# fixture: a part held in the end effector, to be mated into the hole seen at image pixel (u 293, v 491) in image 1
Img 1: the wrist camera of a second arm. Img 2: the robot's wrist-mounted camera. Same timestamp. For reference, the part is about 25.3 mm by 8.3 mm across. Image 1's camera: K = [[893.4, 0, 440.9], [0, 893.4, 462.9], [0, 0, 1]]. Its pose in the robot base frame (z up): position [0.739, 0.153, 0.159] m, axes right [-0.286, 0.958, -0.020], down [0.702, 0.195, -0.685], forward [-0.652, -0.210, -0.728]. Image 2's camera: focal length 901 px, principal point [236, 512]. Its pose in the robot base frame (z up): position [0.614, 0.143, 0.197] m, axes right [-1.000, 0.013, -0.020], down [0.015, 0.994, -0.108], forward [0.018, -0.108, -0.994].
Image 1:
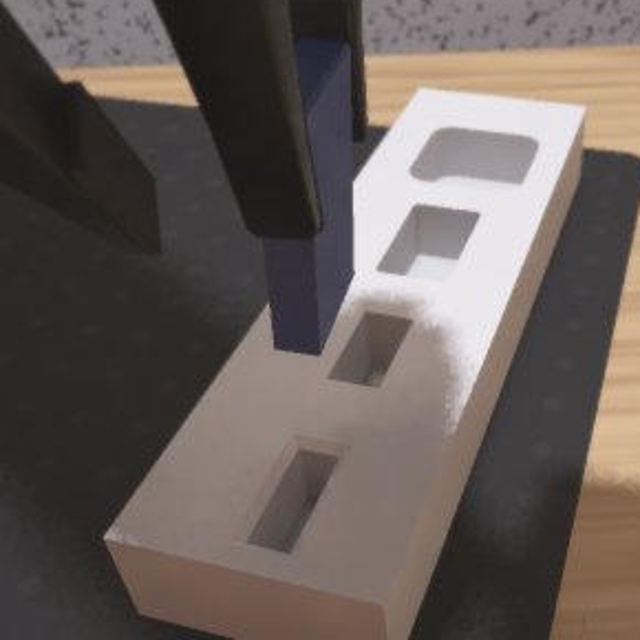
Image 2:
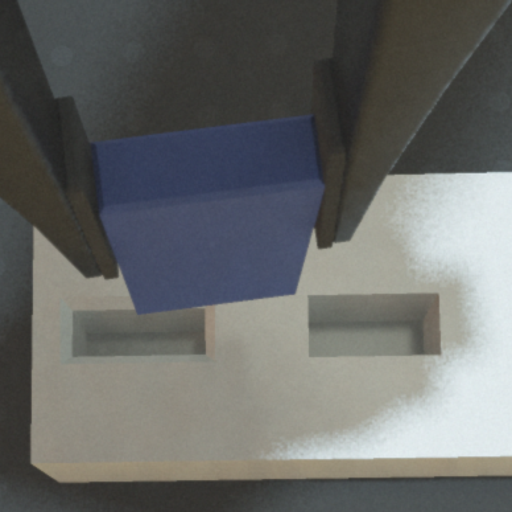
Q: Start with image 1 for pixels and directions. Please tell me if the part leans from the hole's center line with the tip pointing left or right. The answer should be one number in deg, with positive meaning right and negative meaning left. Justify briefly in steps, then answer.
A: Tip at [316, 312]
30 mm back along its center line: [307, 159]
If it were straight, that would be at [293, 160]
The difference has a component of 14.0 px right
At about 6.31 px/mm, that's 14.0 / 6.31 = 2.2 mm
Its top leans asin(2.2 / 30) = 4° that way, so its tip points left
So: -4
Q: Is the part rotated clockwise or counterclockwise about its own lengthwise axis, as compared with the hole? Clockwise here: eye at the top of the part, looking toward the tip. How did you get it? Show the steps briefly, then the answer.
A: Across its tip, its midline runs from [298, 310] to [335, 315]
Matched to the hole, that would run from [299, 308] to [334, 316]
So it's rolled about 7° counterclockwise
So: Counterclockwise
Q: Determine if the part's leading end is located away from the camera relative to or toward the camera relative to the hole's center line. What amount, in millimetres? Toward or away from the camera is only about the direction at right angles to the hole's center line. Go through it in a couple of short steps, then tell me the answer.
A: Image 1: tip at [316, 312], hole at [293, 491]
Image 2: tip at [213, 280], hole at [137, 329]
Let g be the gap along the axis, d the offset away from image 1's camera, and s the offset to the right in image 1
s ≈ 10.3 mm
In image 1 it looks 31.2 mm out along the axis: 0.68 g + 0.74 d - 0.03 s = 31.2
In image 2 it looks 14.1 mm across the axis (right is positive): 0.99 d + 0.13 s = 14.1
Solving: g = 32.3 mm, d = 12.9 mm
So: Away, 12.9 mm
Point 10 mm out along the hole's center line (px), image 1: [285, 457]
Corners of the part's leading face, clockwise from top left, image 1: [315, 273], [350, 278], [317, 356], [279, 350]
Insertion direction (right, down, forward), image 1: [0.02, 0.69, 0.73]
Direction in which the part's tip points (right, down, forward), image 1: [-0.05, 0.69, 0.72]
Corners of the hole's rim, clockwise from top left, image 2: [70, 307], [204, 304], [205, 351], [70, 354]
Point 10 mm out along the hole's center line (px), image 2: [130, 312]
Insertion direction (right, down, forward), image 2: [0.02, 0.11, 0.99]
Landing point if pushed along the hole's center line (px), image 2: [220, 341]
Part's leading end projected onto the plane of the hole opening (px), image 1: [335, 438]
